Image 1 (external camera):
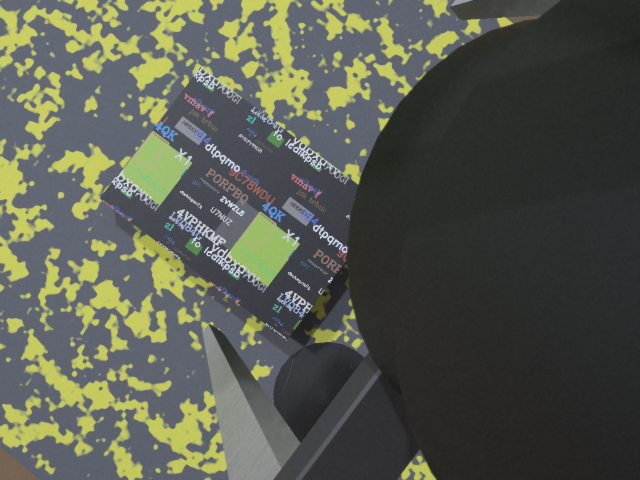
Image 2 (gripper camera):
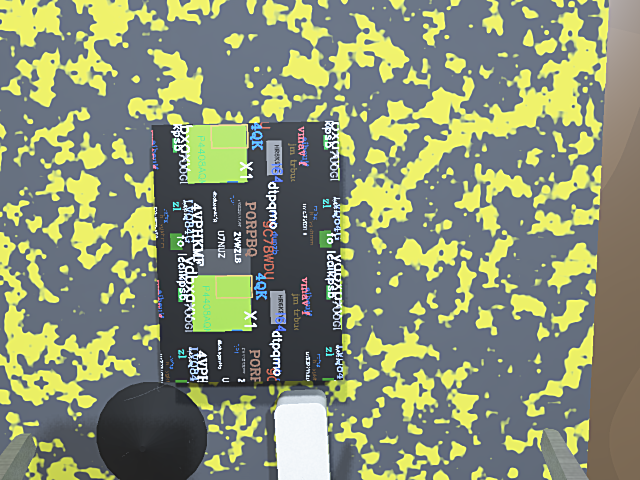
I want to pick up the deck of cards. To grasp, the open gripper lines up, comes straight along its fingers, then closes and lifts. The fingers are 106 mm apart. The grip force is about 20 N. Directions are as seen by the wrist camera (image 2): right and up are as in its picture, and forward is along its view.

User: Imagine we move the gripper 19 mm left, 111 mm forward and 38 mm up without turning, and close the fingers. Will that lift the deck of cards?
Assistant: Yes.
